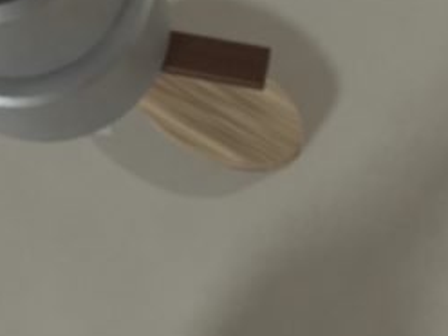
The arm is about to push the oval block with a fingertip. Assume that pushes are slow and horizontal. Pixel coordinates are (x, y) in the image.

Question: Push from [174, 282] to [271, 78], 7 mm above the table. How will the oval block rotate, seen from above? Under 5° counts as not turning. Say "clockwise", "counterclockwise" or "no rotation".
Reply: counterclockwise
